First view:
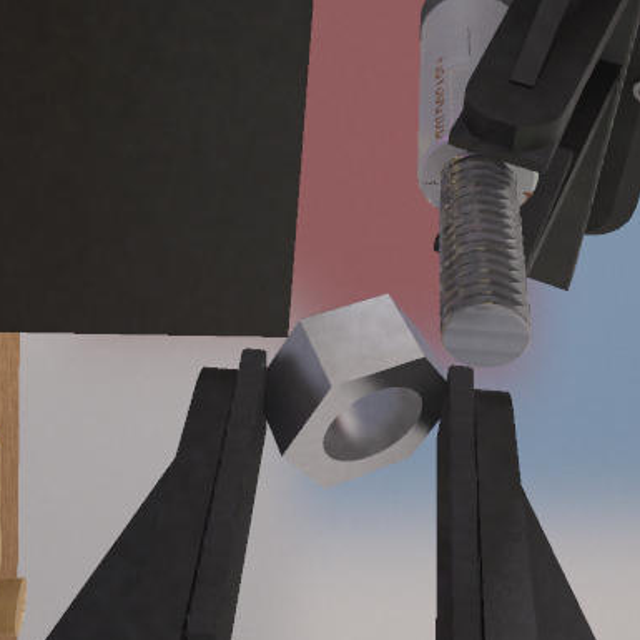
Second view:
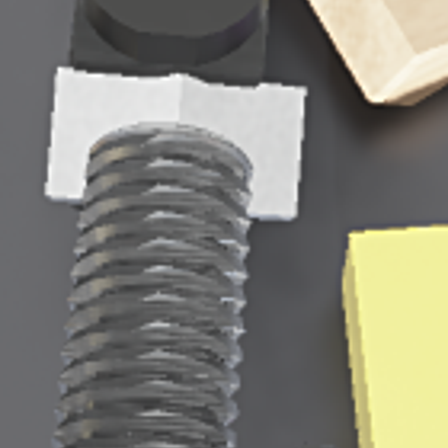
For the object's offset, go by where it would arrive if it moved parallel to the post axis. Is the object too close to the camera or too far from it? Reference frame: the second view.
Too far

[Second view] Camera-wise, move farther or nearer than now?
Nearer

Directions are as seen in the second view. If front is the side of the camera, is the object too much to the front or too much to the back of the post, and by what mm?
Too much to the back, 15.2 mm.

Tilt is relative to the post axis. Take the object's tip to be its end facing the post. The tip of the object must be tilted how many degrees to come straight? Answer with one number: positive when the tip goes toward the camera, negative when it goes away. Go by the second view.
+27.1°

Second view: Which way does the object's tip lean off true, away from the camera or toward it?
Away

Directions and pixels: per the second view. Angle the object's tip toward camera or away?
toward
